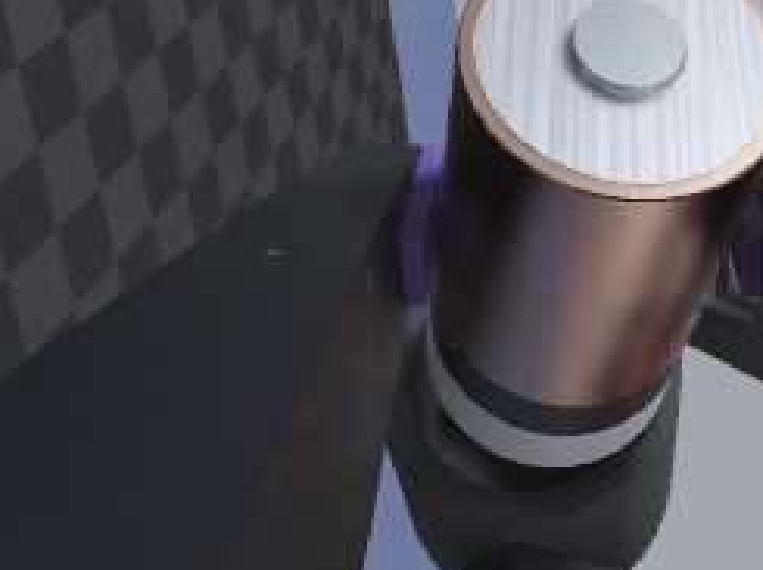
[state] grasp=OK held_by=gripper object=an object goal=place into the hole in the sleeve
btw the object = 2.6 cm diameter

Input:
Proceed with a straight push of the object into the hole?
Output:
No. Tilt the object's back end 9° left, pivoting on its tip. Move the object 0.0026 m left and 0.0014 m away from the camera. Then push it straight in.
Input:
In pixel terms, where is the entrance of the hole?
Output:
(527, 360)
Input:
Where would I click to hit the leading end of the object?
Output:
(549, 343)
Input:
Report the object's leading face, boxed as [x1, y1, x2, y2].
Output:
[426, 234, 670, 468]
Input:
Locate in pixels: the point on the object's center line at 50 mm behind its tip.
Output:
(626, 51)
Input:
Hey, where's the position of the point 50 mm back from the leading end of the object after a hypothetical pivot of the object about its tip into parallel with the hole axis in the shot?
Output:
(528, 50)
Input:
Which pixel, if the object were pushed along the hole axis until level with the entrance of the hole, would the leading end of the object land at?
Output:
(551, 370)
